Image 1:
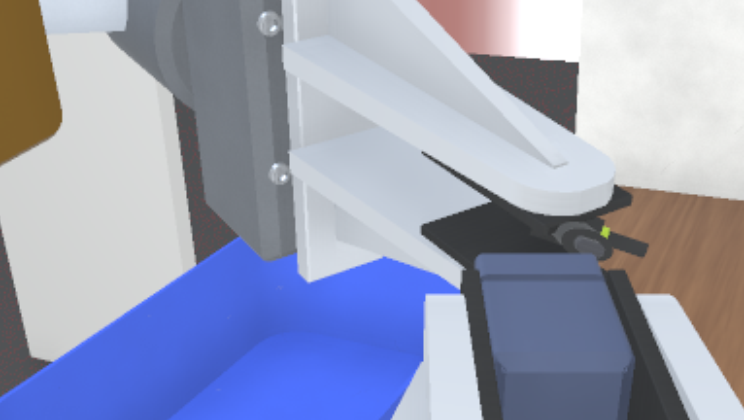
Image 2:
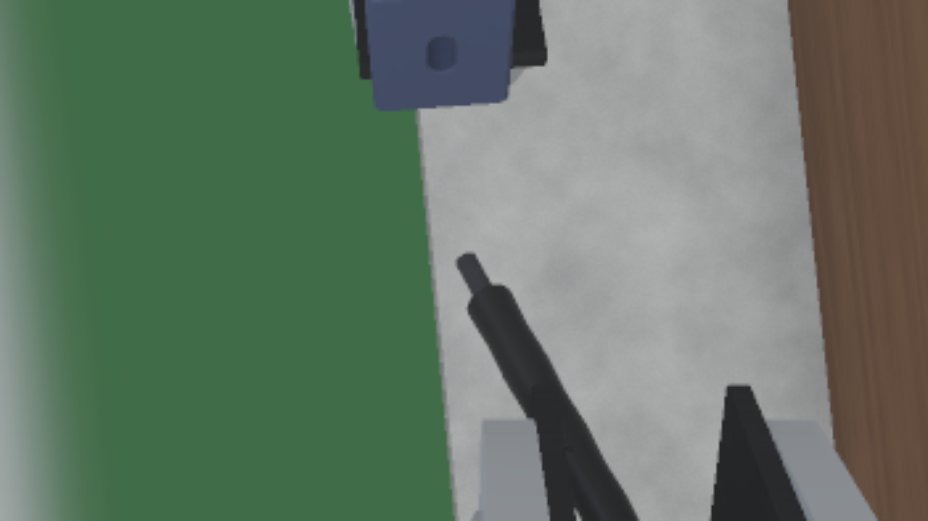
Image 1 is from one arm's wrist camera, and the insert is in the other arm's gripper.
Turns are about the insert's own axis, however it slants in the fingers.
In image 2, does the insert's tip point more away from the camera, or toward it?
away

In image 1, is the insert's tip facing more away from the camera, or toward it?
toward

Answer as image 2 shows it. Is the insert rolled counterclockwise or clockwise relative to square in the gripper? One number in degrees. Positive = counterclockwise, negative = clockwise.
16
